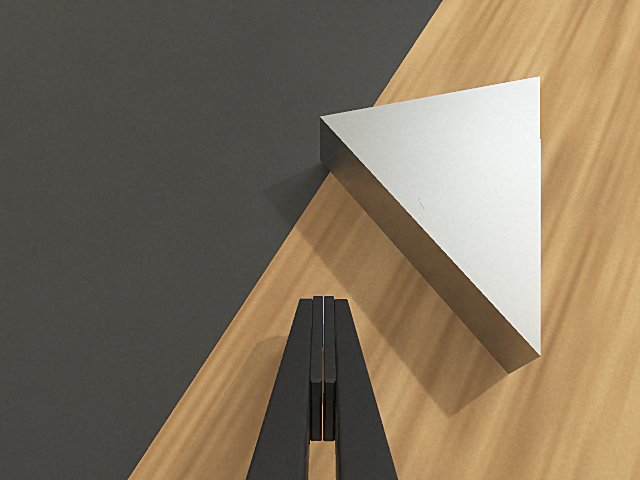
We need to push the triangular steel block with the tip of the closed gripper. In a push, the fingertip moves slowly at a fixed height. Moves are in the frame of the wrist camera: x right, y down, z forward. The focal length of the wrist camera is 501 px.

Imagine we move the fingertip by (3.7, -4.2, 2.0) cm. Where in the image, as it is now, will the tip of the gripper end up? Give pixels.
(451, 160)

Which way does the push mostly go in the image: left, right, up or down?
up

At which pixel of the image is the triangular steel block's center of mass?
(453, 189)

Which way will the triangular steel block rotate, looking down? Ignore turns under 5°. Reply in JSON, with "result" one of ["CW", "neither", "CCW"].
{"result": "CW"}

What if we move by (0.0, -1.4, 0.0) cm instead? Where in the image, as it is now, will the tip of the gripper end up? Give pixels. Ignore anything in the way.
(323, 266)

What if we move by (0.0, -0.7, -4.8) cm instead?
(325, 330)
